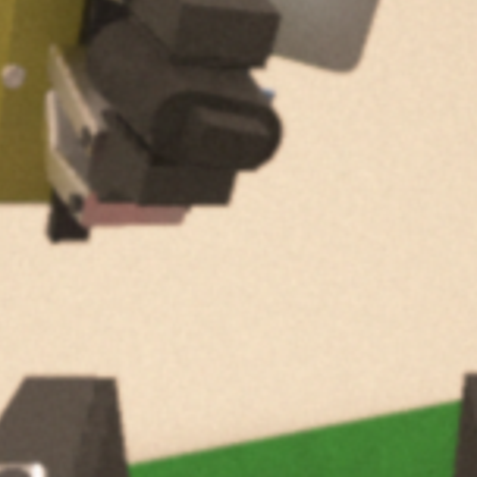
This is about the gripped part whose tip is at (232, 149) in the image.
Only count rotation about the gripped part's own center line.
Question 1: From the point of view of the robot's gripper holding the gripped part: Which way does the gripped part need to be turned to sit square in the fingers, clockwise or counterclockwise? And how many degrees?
clockwise, 6°
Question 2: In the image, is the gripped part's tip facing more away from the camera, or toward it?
toward
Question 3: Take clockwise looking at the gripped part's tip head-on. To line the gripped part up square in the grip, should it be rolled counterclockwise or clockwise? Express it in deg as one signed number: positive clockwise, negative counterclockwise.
-6
